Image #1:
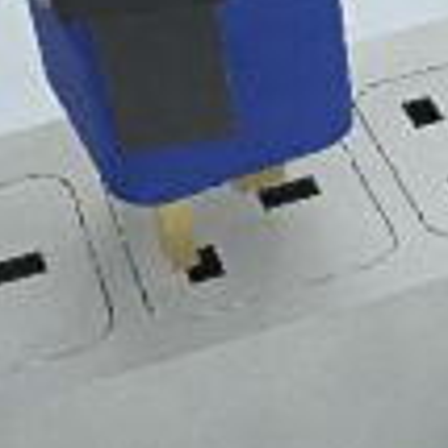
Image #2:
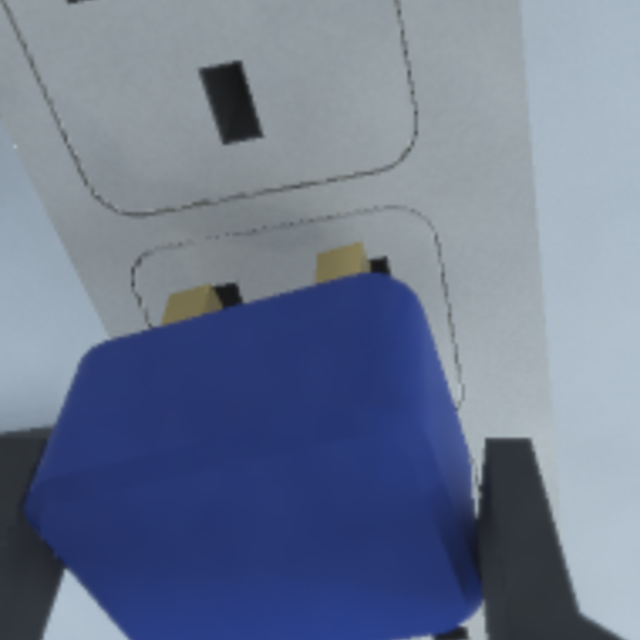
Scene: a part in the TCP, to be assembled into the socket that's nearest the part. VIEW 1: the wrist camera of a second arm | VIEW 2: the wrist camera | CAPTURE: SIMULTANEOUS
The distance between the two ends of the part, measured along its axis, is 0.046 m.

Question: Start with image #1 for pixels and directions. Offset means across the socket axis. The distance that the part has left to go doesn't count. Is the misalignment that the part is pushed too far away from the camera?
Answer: No

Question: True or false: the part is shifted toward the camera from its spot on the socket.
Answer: True

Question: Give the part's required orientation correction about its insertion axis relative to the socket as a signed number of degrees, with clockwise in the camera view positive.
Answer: 6°

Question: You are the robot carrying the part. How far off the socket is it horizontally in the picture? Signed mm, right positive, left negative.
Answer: -4.3 mm
